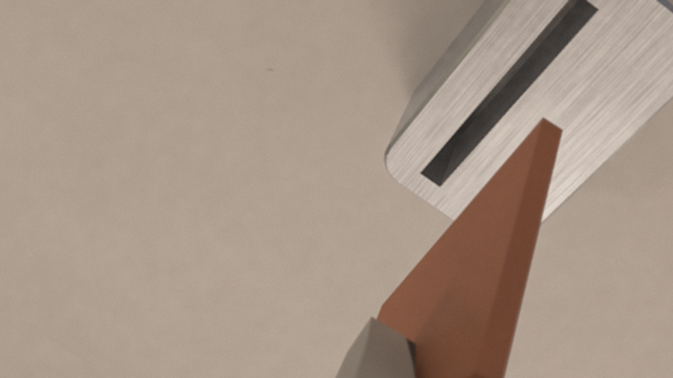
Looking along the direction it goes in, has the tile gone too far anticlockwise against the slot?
Yes

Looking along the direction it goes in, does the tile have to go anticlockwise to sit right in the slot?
No

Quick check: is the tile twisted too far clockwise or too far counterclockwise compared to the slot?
counterclockwise

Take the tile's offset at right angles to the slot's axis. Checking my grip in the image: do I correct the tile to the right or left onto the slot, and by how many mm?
Left, 0.7 mm

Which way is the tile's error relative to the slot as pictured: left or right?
Right

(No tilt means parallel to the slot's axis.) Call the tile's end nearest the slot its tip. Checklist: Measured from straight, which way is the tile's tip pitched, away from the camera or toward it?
The tip is pitched 2° toward the camera.

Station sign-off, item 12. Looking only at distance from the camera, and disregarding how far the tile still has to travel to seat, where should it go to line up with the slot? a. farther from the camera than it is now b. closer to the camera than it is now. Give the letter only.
a

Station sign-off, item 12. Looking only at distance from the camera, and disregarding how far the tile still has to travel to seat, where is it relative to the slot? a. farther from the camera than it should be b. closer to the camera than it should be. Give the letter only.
b
